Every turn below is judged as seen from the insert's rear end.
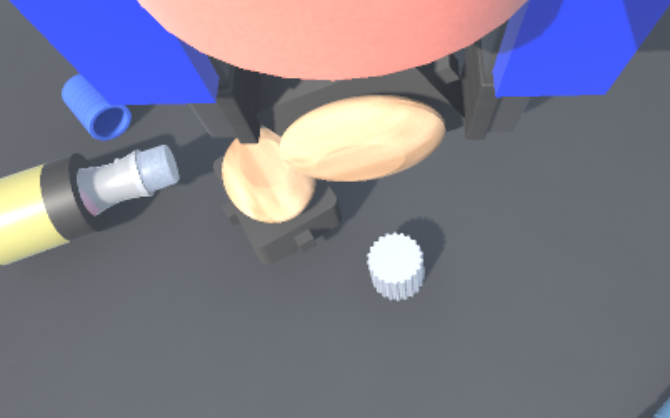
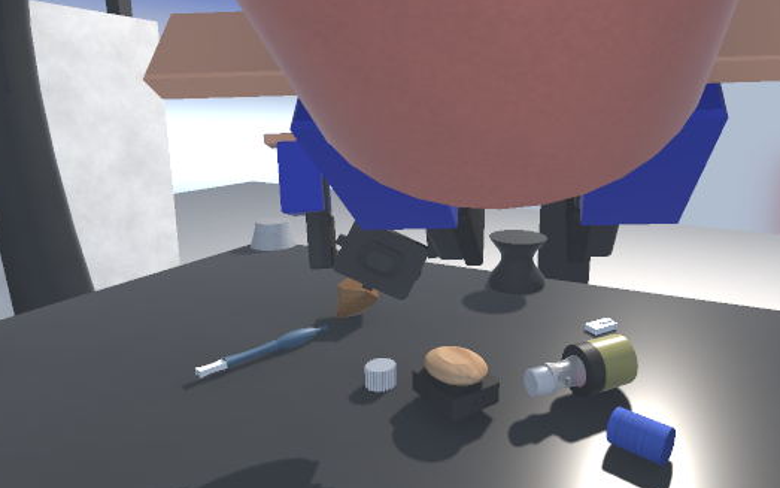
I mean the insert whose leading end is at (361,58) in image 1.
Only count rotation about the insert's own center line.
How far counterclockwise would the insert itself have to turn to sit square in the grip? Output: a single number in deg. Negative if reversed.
-31

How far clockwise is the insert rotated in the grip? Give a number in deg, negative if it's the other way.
-31
